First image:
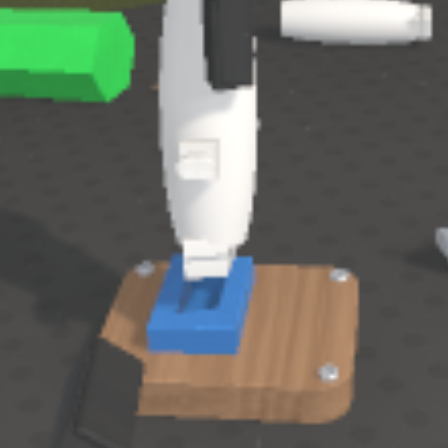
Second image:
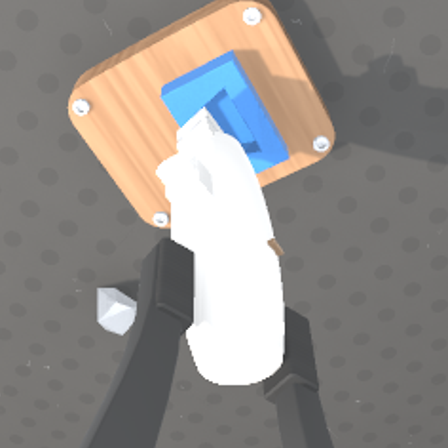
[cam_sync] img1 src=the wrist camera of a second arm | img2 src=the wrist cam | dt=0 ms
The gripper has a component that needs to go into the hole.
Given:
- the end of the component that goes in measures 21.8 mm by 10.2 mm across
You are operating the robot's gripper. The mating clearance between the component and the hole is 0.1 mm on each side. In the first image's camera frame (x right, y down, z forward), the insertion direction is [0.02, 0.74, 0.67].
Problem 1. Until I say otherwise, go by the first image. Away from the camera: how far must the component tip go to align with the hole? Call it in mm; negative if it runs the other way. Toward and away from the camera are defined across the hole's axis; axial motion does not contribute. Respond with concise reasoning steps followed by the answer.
The first image: tip at [212, 264], hole at [202, 289]
The second image: tip at [208, 141], hole at [226, 128]
Let g be the gap along the axis, d the offset away from the first image's camera, and s the offset to the right in the first image
s ≈ 3.0 mm
In the first image it looks 6.0 mm out along the axis: 0.84 g + 0.54 d = 6.0
In the second image it looks -5.0 mm across the axis (right is positive): 0.61 d - 0.79 s = -5.0
Solving: g = 9.9 mm, d = -4.3 mm
So: +4.3
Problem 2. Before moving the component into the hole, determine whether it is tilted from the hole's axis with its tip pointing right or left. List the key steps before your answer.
Tip at [212, 264]
30 mm back along its center line: [209, 148]
If it were straight, that would be at [204, 156]
The difference has a component of 5.6 px right
At about 4.24 px/mm, that's 5.6 / 4.24 = 1.3 mm
Its rear end leans asin(1.3 / 30) = 2° that way, so its tip points left
So: Left
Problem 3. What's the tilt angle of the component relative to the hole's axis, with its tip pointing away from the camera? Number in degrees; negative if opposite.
-11
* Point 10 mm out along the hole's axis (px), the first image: [199, 256]
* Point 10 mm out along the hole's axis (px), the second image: [227, 146]
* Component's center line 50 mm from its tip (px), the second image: [229, 285]
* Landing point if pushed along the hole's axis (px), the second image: [208, 124]
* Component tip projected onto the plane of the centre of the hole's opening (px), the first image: [214, 297]
